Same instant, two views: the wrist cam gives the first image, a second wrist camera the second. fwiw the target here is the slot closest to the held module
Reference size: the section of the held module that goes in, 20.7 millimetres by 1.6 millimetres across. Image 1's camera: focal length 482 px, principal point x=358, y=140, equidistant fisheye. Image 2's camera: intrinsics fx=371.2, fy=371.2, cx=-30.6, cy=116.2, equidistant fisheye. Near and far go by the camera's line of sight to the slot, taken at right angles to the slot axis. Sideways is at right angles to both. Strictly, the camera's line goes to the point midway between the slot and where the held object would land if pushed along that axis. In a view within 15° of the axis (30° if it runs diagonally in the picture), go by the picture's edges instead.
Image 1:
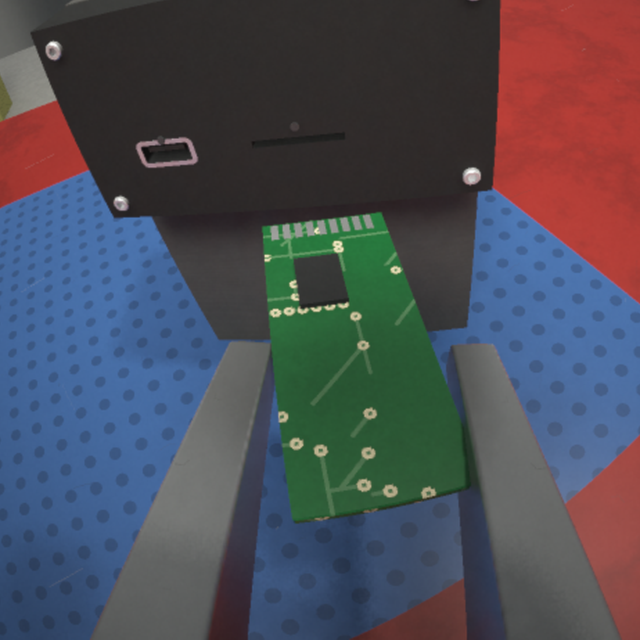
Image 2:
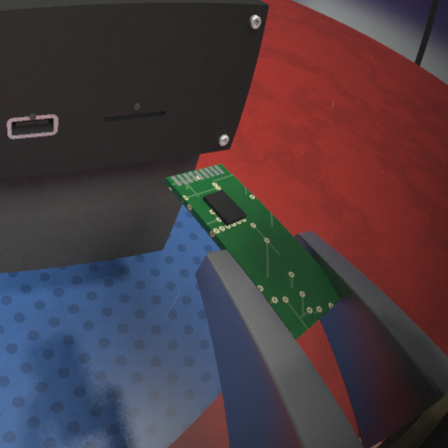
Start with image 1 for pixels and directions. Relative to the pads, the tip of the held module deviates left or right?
Left

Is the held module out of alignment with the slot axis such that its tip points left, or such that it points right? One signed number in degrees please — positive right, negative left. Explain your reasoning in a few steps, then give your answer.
Tip at x=322, y=222
30 mm back along its center line: x=355, y=366
If it were straight, that would be at x=310, y=378
The difference has a component of 41.5 px right
At about 7.69 px/mm, that's 41.5 / 7.69 = 5.4 mm
Its back end leans asin(5.4 / 30) = 10° that way, so its tip points left
=> -10

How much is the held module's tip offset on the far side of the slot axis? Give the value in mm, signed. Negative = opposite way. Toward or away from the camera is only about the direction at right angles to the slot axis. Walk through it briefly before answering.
Image 1: tip at x=322, y=222, slot at x=297, y=140
Image 2: tip at x=193, y=172, slot at x=135, y=116
Let g be the gap along the axis, d the offset away from image 1's camera, and s the offset to the right in image 1
s ≈ 6.8 mm
In image 1 it looks 13.3 mm out along the axis: 0.57 g + 0.82 d - 0.05 s = 13.3
In image 2 it looks 6.2 mm across the axis (right is positive): -0.76 d + 0.65 s = 6.2
Solving: g = 27.3 mm, d = -2.3 mm
=> -2.3

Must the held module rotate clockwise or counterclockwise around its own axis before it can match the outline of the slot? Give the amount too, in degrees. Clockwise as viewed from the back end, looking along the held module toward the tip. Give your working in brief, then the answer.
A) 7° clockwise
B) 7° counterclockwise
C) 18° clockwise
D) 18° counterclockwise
Across its tip, its midline runs from x=263, y=229 to x=380, y=215
Matched to the slot, that would run from x=264, y=234 to x=380, y=210
So it's rolled about 7° clockwise
=> B

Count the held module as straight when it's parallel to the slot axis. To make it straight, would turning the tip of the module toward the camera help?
Yes

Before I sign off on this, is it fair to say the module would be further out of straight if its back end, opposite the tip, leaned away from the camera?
No

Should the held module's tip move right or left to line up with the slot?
Left

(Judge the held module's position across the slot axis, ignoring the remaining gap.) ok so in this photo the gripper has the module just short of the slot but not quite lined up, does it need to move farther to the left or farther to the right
farther to the left
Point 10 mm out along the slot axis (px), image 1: x=292, y=168
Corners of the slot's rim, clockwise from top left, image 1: x=251, y=141, x=344, y=132, x=345, y=139, x=253, y=148
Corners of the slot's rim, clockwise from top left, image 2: x=103, y=117, x=165, y=111, x=164, y=116, x=103, y=122
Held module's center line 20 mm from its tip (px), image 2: x=242, y=223
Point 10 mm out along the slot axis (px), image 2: x=147, y=136
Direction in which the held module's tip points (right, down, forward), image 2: [-0.19, -0.49, 0.85]
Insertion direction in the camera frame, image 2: [0.00, -0.56, 0.83]
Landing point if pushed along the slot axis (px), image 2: x=155, y=113
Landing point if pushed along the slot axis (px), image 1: x=329, y=136
